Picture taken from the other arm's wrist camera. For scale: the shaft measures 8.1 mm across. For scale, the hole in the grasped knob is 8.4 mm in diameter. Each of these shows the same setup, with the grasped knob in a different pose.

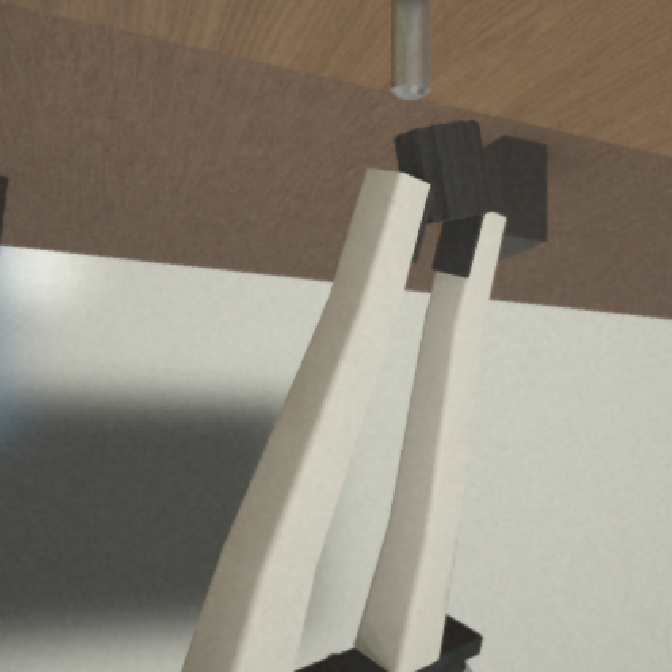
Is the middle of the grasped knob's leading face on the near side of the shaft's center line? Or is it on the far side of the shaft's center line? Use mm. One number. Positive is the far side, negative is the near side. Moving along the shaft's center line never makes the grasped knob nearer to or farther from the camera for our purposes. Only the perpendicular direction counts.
3.3
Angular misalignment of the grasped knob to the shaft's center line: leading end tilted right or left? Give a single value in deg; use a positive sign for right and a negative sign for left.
-10
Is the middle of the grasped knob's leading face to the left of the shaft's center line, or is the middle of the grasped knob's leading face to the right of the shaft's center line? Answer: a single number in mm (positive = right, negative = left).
5.3
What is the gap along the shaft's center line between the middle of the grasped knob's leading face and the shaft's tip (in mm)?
6.4

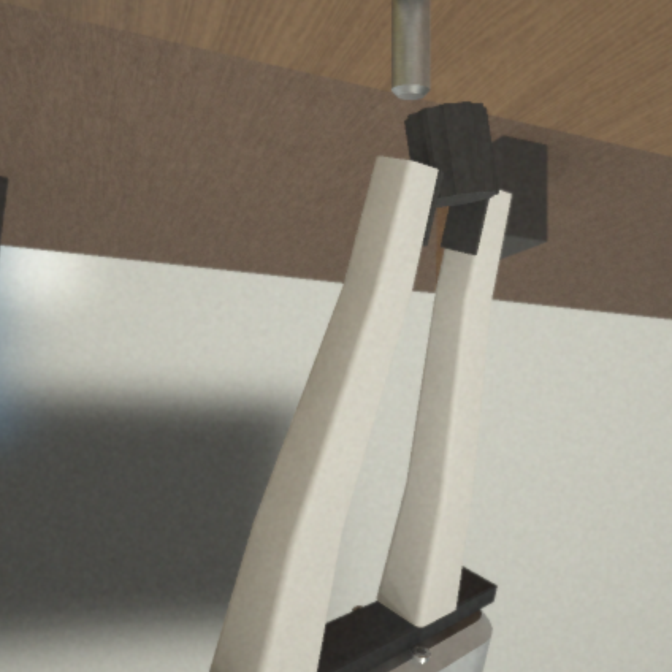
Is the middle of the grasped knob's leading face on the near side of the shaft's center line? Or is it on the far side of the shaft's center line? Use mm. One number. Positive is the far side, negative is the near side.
9.2
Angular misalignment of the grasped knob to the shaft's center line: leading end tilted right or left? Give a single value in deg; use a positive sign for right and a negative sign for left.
-9
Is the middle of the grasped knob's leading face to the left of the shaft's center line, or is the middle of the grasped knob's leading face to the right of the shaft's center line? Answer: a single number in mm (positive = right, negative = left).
7.3
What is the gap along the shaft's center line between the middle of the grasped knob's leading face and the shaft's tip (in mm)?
1.5

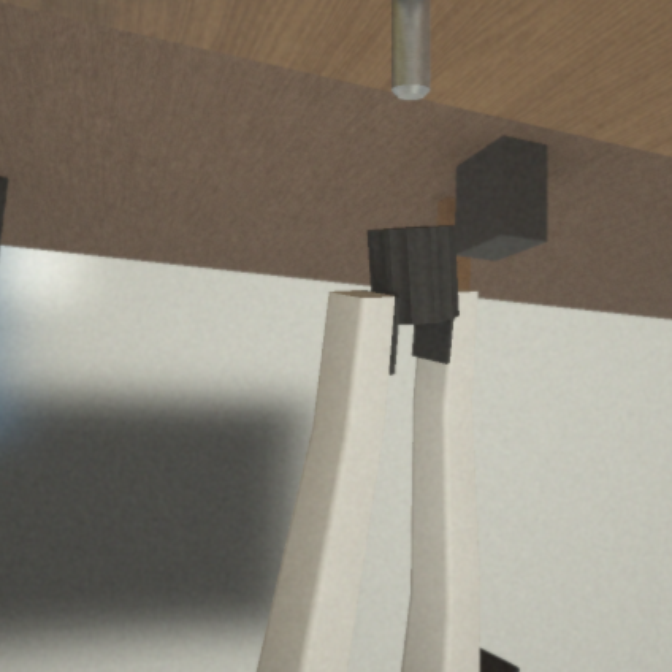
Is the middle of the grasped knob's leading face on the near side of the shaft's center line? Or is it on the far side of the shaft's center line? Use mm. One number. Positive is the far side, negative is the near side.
0.0
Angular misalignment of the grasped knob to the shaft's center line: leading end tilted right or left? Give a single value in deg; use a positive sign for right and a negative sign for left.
-3
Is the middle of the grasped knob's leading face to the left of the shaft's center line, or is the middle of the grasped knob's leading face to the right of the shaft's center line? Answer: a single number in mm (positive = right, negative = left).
0.0
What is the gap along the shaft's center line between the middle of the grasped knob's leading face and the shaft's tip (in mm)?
27.2

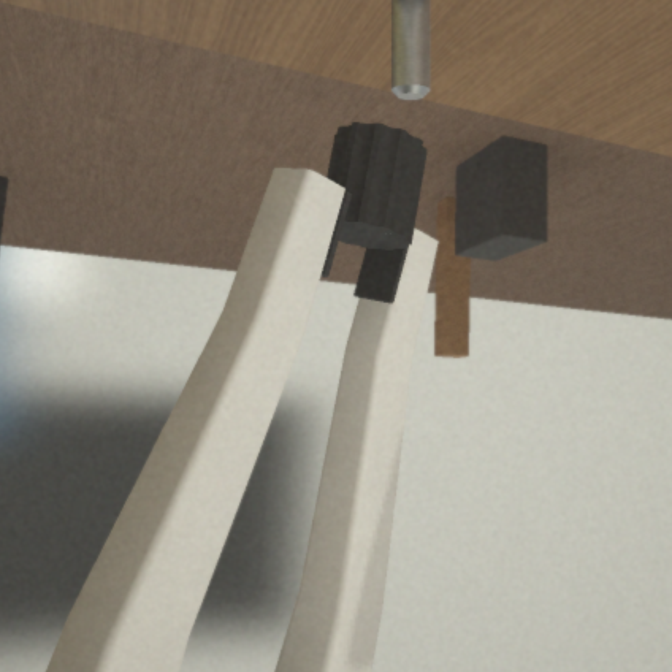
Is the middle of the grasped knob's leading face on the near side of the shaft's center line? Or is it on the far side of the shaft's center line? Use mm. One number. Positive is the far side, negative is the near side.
-8.5
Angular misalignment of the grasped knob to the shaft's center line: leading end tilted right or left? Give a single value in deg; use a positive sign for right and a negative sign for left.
10
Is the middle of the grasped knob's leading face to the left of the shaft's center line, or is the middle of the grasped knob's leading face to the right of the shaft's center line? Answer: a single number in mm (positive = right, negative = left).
-6.0
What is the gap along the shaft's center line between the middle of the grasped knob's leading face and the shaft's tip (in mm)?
11.4
